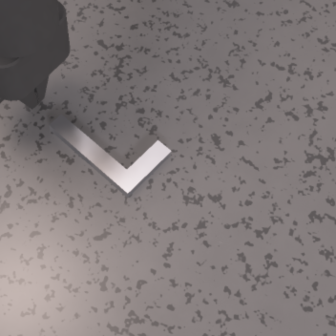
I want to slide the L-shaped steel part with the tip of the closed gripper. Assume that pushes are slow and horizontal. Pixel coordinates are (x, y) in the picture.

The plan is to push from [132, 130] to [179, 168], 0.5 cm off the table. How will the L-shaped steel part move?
It slides, and turns clockwise by about 25° (seen from above).
